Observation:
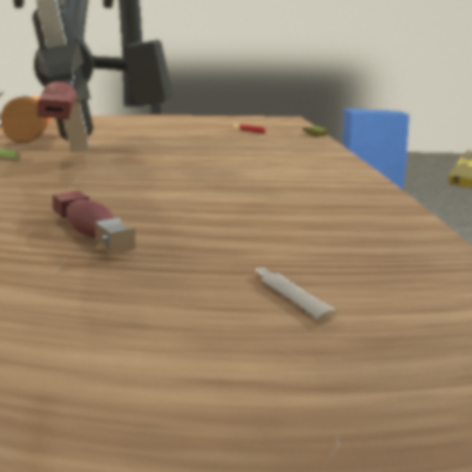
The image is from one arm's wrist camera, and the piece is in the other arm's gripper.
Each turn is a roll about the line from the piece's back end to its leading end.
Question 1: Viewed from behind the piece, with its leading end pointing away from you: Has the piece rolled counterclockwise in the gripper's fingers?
yes
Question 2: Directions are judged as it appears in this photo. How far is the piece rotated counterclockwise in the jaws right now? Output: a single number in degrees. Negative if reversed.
-17
